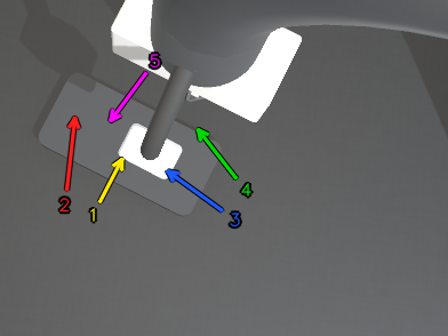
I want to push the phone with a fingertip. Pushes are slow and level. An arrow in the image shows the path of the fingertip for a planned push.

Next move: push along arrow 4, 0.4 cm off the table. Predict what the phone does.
It slides, and turns counterclockwise by about 15° (seen from above).
